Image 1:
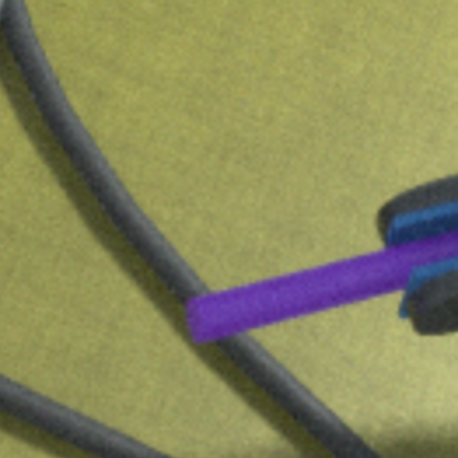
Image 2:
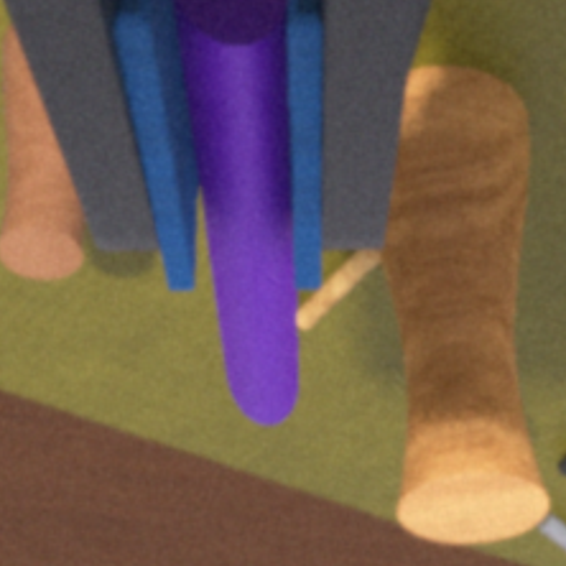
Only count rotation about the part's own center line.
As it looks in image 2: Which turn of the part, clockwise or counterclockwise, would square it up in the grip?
Clockwise
